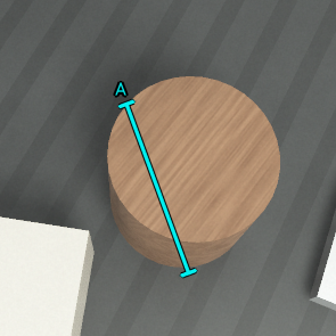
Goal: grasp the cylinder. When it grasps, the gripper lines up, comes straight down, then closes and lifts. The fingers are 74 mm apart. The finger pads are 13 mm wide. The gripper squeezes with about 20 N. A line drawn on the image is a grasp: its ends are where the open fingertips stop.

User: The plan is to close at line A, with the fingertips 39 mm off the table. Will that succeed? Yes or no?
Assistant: Yes
